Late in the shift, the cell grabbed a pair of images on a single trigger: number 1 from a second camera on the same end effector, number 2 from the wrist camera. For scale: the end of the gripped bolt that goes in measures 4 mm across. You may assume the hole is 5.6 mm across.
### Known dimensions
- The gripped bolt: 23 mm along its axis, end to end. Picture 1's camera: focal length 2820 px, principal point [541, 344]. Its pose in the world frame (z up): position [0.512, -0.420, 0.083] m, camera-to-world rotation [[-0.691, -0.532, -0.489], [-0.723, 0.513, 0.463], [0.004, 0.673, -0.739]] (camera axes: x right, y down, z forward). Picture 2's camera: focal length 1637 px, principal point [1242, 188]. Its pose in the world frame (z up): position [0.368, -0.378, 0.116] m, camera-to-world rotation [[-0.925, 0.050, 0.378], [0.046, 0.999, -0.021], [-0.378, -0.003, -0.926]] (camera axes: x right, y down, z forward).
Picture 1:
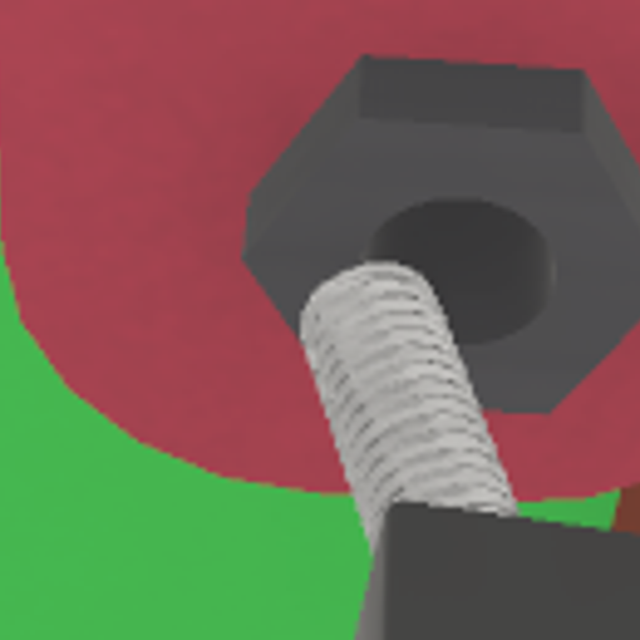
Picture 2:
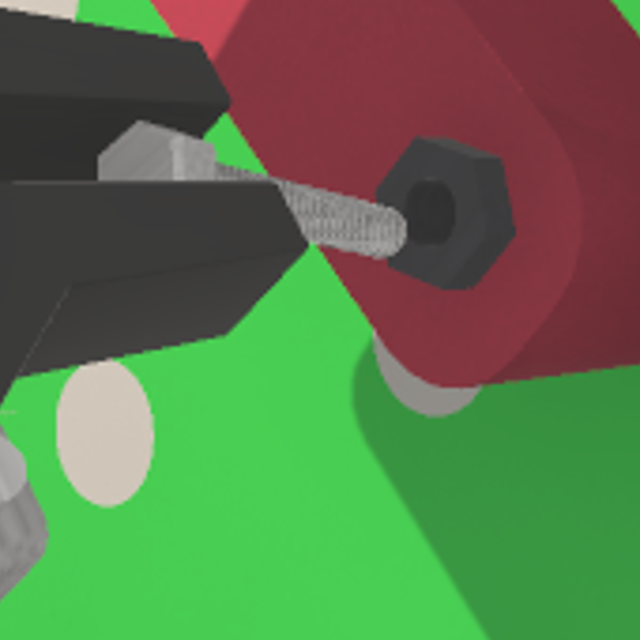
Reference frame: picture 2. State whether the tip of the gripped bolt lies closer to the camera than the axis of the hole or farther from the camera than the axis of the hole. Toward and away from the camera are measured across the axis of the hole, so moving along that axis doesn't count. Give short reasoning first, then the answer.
Picture 2: tip at [385, 233], hole at [429, 213]
Picture 1: tip at [367, 312], hole at [458, 273]
Let g be the gap along the axis, d the offset away from picture 2's camera, and s the offset downward in picture 2
s ≈ 1.5 mm
In picture 2 it looks 3.1 mm out along the axis: 0.75 g + 0.66 d = 3.1
In picture 1 it looks 1.2 mm out along the axis: 0.65 g - 0.54 d + 0.53 s = 1.2
Solving: g = 2.3 mm, d = 2.1 mm
Final answer: Farther
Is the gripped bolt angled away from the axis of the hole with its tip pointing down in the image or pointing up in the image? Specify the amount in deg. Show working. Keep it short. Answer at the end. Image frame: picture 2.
Tip at [385, 233]
20 mm back along its center line: [175, 181]
If it were straight, that would be at [123, 240]
The difference has a component of 57.0 px up in the image
At about 15.23 px/mm, that's 57.0 / 15.23 = 3.7 mm
Its tail end leans asin(3.7 / 20) = 11° that way, so its tip points down in the image
Final answer: Down, 11 degrees
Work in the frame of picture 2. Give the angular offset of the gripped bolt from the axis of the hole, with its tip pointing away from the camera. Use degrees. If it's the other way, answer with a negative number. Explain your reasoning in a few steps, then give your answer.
If it were straight, the gripped bolt would be seen about 50° from end-on
It's seen about 39° from end-on
Its tail end leans 50 - 39 = 11° closer to the camera, so its tip points farther from the camera
Final answer: 11
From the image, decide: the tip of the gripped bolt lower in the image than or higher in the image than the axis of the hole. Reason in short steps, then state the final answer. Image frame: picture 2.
Tip at [385, 233], hole at [429, 213]
Gap along the axis ≈ 2.3 mm
Pushed straight in, it lands at [410, 232]
Its miss has a component of 19.1 px down in the image
Scale that way ≈ 12.78 px/mm
Offset = 19.1 / 12.78 = 1.5 mm
Final answer: Lower
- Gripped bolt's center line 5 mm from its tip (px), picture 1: [411, 436]
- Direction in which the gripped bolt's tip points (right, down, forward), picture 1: [-0.28, -0.66, 0.69]
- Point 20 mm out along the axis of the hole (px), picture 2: [178, 216]
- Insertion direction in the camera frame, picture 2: [0.38, 0.00, 0.93]
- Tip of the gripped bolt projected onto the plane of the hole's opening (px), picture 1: [370, 259]
